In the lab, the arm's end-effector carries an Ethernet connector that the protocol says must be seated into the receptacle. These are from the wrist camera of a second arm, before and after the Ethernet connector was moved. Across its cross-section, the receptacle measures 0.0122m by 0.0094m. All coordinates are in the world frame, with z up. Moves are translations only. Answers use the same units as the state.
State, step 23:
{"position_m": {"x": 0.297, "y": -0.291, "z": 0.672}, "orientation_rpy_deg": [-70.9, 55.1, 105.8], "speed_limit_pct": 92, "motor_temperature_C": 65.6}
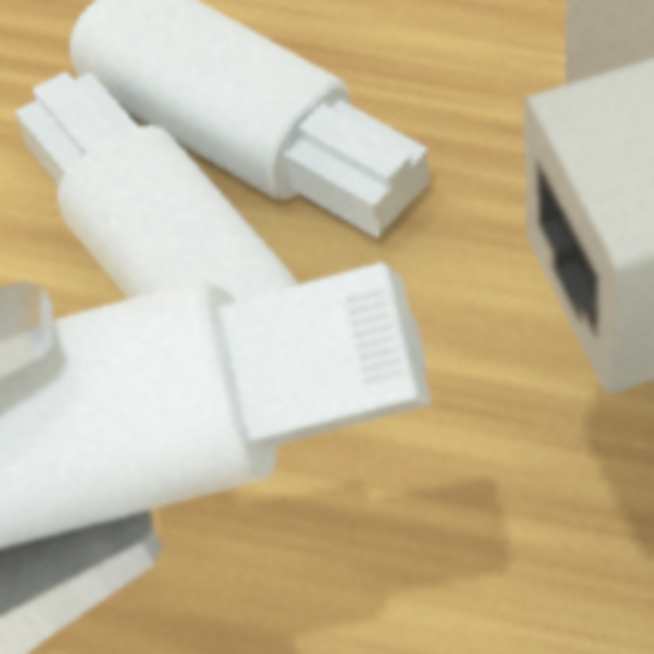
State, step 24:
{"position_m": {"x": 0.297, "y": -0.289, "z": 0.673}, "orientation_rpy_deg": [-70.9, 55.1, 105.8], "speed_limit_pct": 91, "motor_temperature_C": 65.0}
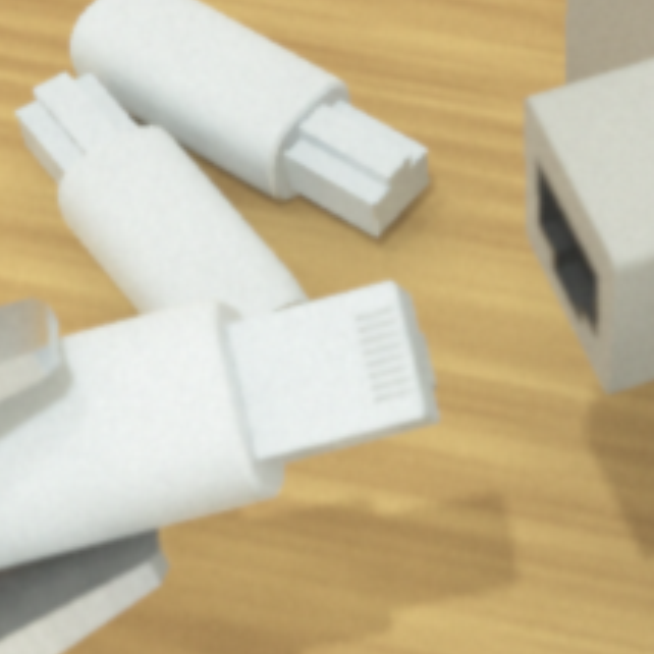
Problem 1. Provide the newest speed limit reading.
91%
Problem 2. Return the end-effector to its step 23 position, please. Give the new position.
{"x": 0.297, "y": -0.291, "z": 0.672}
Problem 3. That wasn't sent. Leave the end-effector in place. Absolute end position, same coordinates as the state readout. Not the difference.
{"x": 0.297, "y": -0.289, "z": 0.673}
